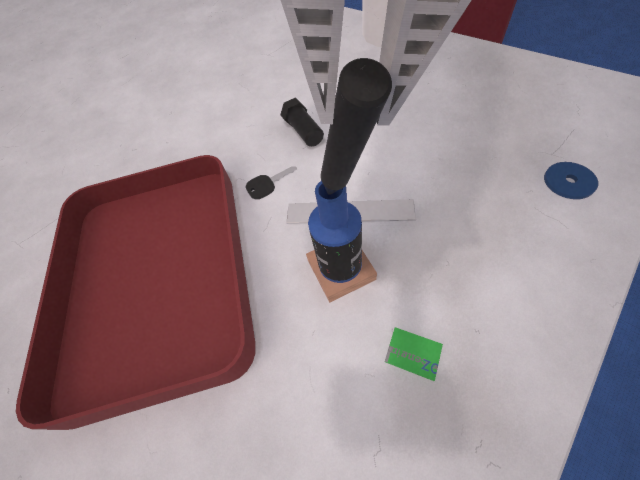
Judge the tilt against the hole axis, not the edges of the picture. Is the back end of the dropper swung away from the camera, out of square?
No
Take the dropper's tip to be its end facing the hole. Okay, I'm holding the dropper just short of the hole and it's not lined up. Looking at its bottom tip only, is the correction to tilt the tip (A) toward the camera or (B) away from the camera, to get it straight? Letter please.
A
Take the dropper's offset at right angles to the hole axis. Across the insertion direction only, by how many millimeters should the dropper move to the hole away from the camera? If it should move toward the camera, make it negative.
+2.3 mm
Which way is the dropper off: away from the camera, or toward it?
toward
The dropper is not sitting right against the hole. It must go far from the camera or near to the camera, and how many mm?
Far from the camera, by 2.3 mm.
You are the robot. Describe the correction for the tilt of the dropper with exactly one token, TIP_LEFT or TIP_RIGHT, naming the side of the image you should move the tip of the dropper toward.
TIP_RIGHT
